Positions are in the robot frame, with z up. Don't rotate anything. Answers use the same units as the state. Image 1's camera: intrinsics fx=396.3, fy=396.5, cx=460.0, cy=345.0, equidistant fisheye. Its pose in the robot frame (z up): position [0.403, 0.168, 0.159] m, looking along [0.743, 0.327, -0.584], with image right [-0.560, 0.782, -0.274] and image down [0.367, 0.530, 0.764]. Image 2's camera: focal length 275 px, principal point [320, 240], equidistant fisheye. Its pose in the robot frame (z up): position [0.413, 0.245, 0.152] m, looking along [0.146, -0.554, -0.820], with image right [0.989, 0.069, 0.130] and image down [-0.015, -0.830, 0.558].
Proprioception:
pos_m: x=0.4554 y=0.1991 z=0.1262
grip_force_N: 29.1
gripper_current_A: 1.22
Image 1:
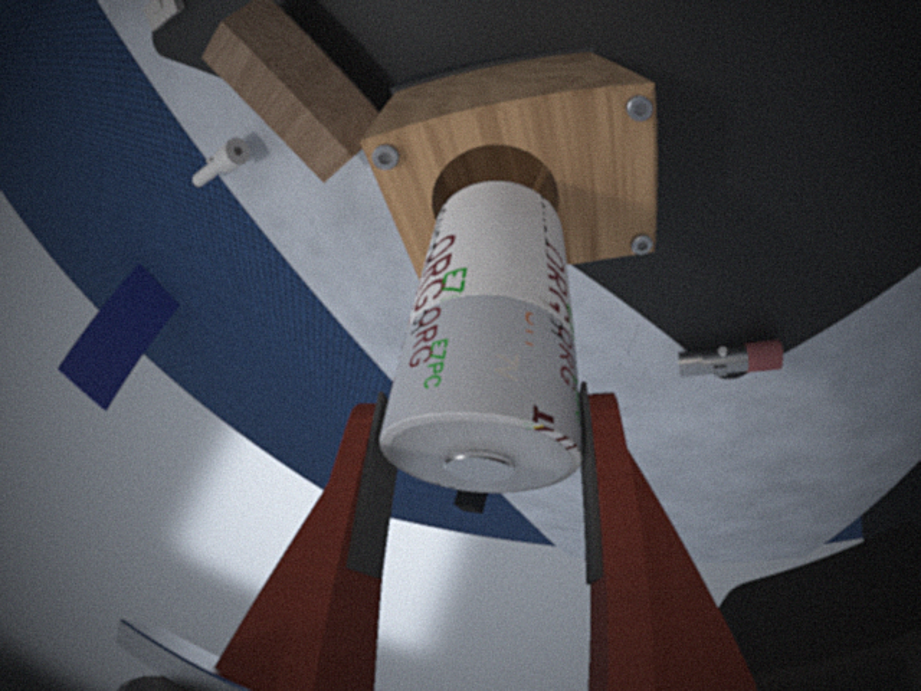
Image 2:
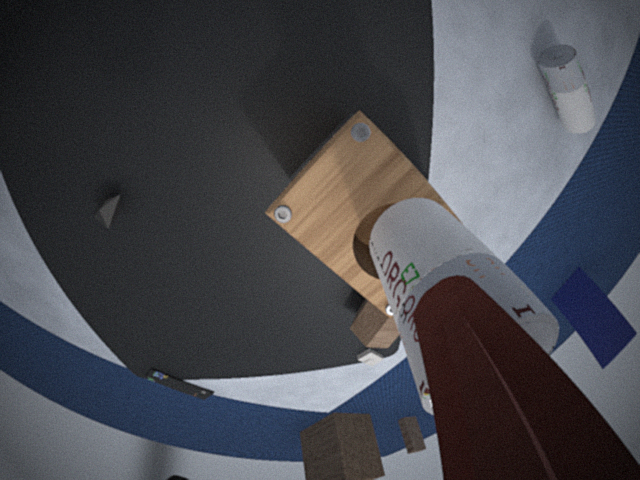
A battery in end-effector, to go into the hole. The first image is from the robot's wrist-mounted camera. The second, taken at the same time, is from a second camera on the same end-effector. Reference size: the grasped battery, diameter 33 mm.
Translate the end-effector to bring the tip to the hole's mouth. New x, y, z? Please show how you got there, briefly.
Now at x=0.4554 y=0.1991 z=0.1262
Move by x=-0.0039 y=-0.0056 z=-0.0053
x: 0.4554 - 0.0039 = 0.4515
y: 0.1991 - 0.0056 = 0.1935
z: 0.1262 - 0.0053 = 0.1209
Final answer: x=0.4515 y=0.1935 z=0.1209
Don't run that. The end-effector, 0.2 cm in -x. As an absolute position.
x=0.4534 y=0.1991 z=0.1262
